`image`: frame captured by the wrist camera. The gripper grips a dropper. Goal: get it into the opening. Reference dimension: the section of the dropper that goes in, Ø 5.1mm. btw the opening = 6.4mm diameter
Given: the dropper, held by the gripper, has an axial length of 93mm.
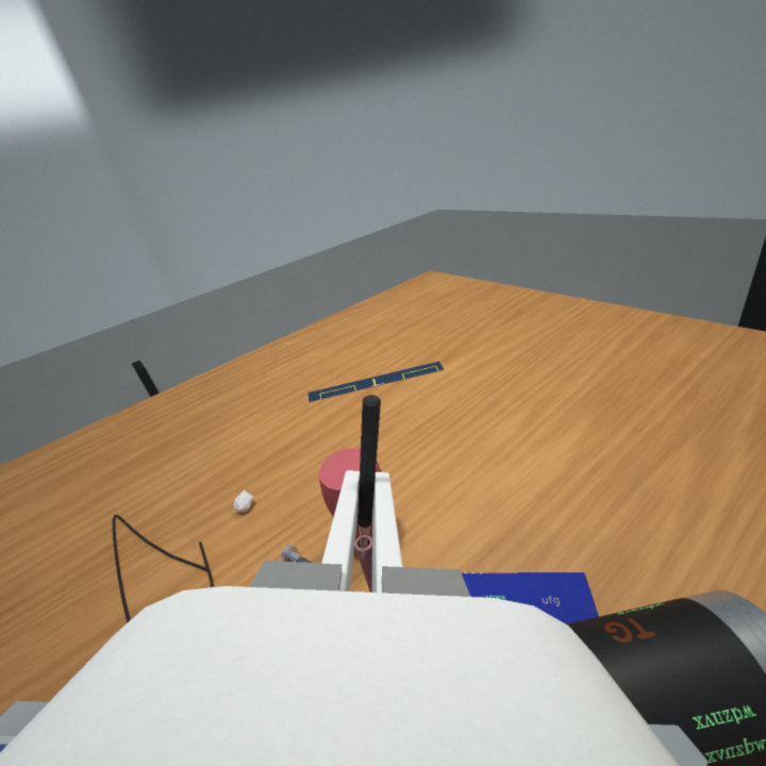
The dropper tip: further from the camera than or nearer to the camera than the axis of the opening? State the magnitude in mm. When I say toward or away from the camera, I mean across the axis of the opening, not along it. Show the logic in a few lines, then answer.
Lower end at (362, 558), opening at (363, 542)
Gap along the axis ≈ 1.6 mm
Pushed straight in, it lands at (363, 560)
Its miss has a component of 16.7 px nearer to the camera
Scale that way ≈ 1.79 px/mm
Offset = 16.7 / 1.79 = 9.3 mm
So: Nearer, 9.3 mm
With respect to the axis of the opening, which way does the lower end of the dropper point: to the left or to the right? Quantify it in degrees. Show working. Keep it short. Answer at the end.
Lower end at (362, 558)
50 mm back along its center line: (366, 485)
If it were straight, that would be at (337, 481)
The difference has a component of 26.3 px to the right
At about 2.57 px/mm, that's 26.3 / 2.57 = 10.2 mm
Its top leans asin(10.2 / 50) = 12° that way, so its lower end points to the left
So: Left, 12°
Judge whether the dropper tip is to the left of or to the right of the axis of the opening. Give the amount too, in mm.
Left, 2.6 mm
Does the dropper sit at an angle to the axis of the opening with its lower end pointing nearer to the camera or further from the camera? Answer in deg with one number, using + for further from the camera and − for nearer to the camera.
7
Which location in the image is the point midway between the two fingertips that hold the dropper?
(366, 496)
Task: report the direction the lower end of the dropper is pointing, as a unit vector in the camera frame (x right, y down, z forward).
[-0.06, 0.82, 0.57]
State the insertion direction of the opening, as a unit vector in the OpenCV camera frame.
[0.17, 0.83, 0.53]
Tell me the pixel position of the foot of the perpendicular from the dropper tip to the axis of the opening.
(362, 540)
